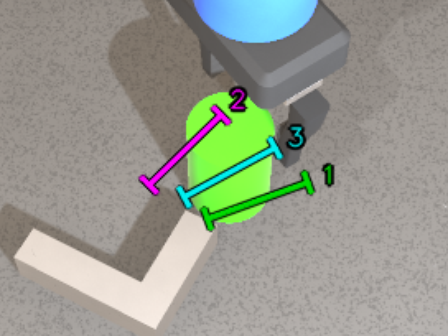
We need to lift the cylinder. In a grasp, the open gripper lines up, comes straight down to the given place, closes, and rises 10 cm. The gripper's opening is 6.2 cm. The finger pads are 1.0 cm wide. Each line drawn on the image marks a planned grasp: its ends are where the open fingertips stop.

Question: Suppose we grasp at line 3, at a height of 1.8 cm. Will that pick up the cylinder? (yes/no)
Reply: yes
